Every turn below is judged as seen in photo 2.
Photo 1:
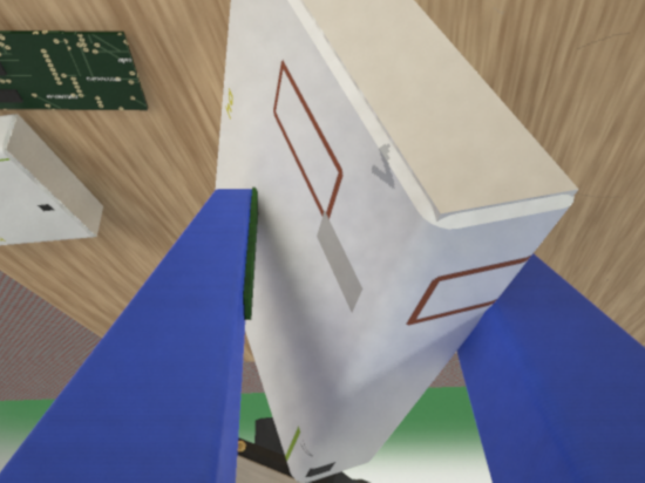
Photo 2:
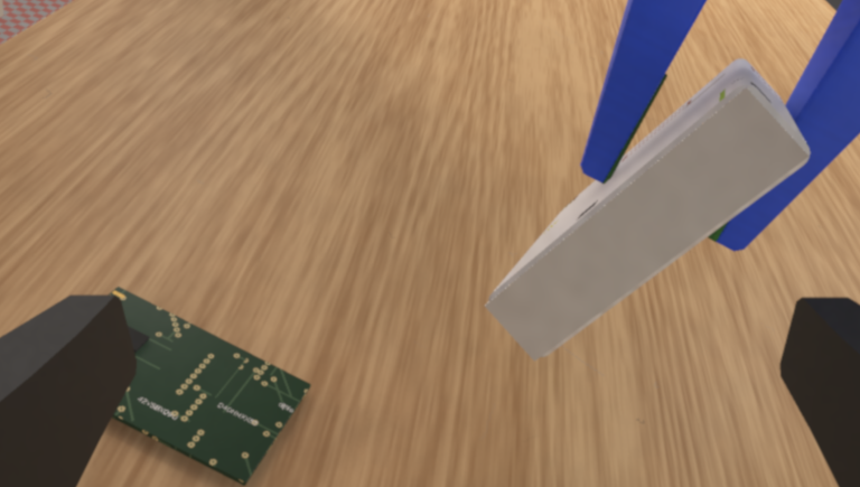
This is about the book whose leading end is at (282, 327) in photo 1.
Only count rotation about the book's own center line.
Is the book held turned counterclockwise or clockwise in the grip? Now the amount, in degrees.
clockwise, 19°
